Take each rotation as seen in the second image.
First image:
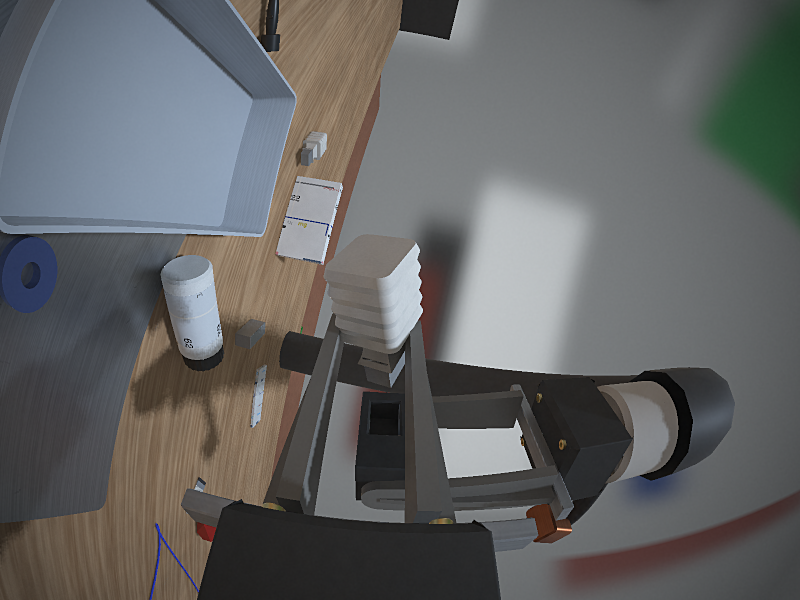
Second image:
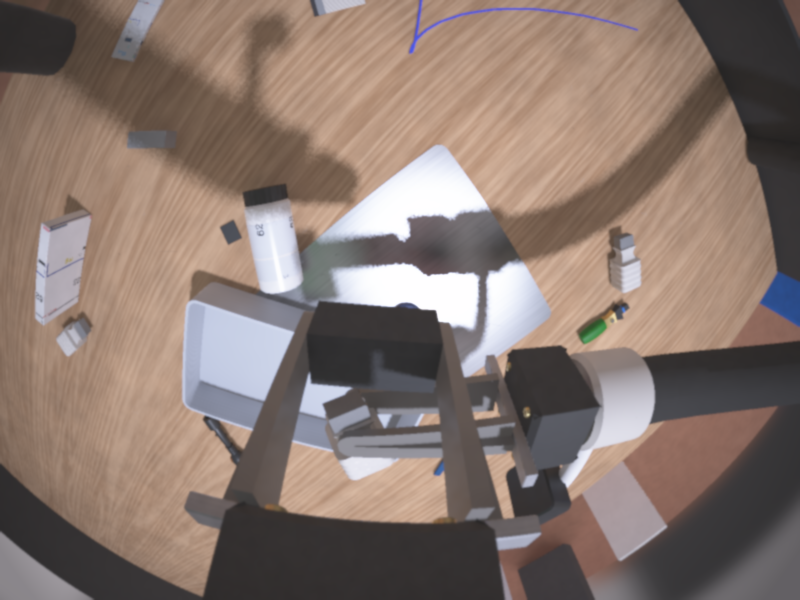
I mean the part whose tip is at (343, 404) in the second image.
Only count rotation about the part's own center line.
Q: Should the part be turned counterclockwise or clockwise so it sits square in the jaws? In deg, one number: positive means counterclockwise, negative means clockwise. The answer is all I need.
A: -23
